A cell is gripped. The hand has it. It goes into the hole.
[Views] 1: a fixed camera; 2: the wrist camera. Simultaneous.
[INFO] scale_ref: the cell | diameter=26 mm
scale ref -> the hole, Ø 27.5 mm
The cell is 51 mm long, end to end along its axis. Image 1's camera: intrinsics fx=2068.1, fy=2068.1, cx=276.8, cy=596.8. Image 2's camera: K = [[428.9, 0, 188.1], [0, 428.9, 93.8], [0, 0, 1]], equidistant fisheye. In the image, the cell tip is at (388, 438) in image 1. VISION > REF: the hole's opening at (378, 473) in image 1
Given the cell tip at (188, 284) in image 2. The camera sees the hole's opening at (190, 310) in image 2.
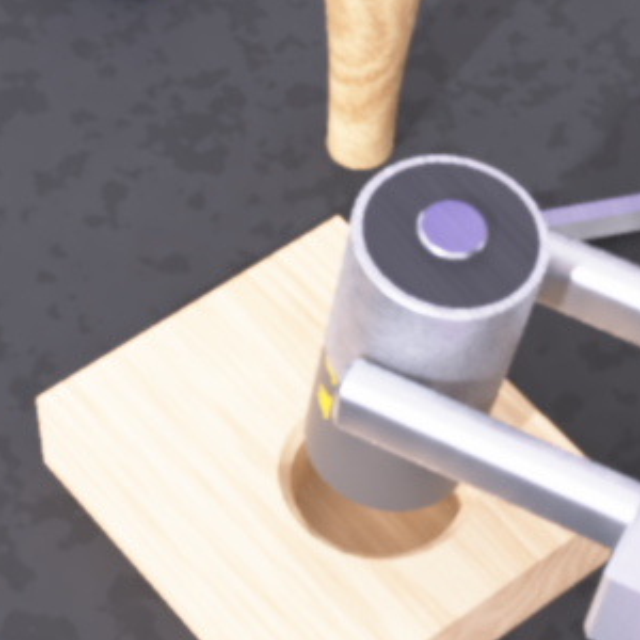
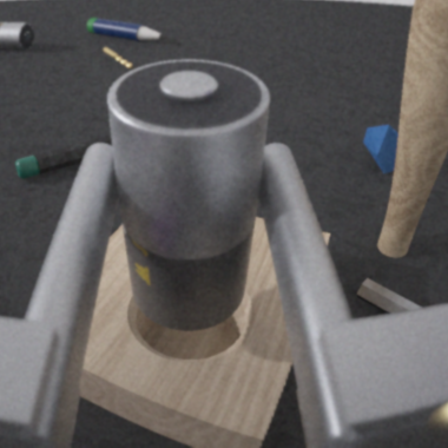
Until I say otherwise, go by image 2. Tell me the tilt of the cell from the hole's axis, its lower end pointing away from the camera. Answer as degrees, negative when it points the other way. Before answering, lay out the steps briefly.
If it were straight, the cell would be seen about 43° from end-on
It's seen about 37° from end-on
Its upper end leans 43 - 37 = 6° towards the camera, so its lower end points away from the camera
=> 6
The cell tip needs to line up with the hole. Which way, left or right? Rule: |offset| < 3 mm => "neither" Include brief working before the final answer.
Lower end at (188, 284), hole at (190, 310)
Gap along the axis ≈ 11.1 mm
Pushed straight in, it lands at (188, 314)
Its miss has a component of 2.3 px left
Scale that way ≈ 4.06 px/mm
Offset = 2.3 / 4.06 = 0.6 mm
=> neither
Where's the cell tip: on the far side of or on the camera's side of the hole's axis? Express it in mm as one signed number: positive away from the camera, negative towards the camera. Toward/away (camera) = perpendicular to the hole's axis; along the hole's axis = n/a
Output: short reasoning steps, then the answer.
Image 2: lower end at (188, 284), hole at (190, 310)
Image 1: lower end at (388, 438), hole at (378, 473)
Let g be the gap along the axis, d the offset away from image 2's camera, and s the offset to the right in image 2
s ≈ -0.6 mm
In image 2 it looks 6.2 mm out along the axis: 0.64 g + 0.77 d = 6.2
In image 1 it looks 0.9 mm across the axis (right is positive): -0.94 d + 0.34 s = 0.9
Solving: g = 11.1 mm, d = -1.2 mm
=> -1.2
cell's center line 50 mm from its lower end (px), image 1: (451, 233)
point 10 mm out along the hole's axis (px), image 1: (383, 436)
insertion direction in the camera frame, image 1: [-0.02, 0.50, 0.87]
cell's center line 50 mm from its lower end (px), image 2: (188, 89)
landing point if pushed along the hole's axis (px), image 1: (383, 478)
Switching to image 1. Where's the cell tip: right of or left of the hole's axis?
right
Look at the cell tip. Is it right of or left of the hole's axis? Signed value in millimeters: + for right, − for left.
0.9
